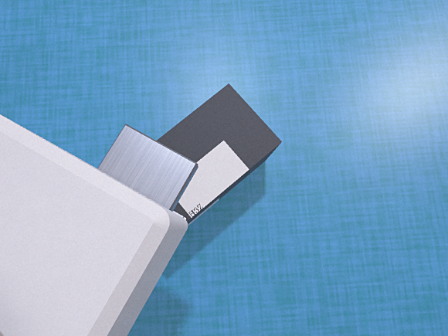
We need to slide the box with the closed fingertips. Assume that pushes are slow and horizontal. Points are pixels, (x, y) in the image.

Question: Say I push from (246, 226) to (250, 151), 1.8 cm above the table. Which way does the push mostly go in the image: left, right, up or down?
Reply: up

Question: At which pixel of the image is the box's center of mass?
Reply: (198, 167)

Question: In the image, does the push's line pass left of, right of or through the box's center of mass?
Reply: Right of it

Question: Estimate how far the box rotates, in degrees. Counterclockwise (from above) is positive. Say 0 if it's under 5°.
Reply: 22
